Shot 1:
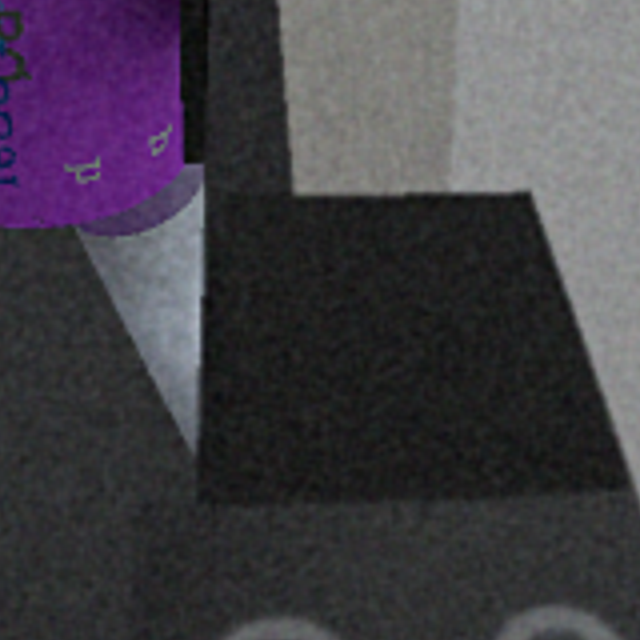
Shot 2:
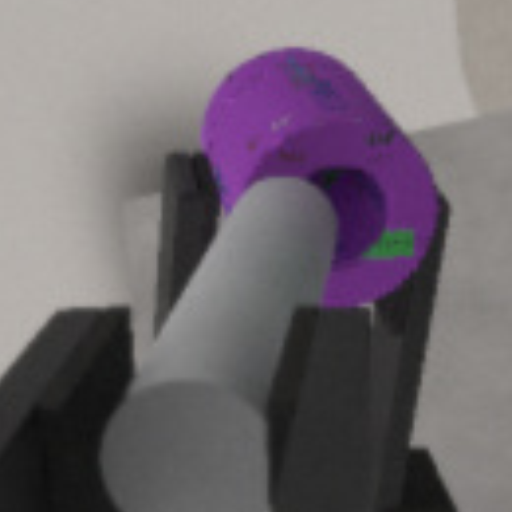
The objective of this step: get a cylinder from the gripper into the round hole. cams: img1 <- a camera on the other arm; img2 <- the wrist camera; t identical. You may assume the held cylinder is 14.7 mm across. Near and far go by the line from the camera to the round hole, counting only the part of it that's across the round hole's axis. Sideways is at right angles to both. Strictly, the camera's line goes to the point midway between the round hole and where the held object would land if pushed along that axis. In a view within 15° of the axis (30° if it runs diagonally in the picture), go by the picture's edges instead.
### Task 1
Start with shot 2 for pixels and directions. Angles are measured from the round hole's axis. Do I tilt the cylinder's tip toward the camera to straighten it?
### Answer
Yes.
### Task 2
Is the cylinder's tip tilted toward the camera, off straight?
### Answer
No.
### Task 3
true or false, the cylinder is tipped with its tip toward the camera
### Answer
false
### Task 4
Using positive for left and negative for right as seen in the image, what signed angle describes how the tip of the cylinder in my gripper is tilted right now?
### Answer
-10°
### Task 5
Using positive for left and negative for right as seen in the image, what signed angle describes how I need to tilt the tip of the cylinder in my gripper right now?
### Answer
10°
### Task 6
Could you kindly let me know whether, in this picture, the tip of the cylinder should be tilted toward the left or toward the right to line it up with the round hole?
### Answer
The tip should be tilted toward the left.
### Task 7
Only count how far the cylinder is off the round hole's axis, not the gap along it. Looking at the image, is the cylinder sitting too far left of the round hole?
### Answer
Yes
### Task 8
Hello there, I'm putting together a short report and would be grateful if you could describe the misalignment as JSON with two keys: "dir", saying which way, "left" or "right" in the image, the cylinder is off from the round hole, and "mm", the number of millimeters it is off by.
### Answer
{"dir": "left", "mm": 7}
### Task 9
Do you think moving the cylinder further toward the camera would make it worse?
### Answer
Yes
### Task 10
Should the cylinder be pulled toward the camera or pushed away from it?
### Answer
pushed
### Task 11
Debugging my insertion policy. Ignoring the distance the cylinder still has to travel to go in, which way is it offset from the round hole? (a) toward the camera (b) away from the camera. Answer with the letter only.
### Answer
a
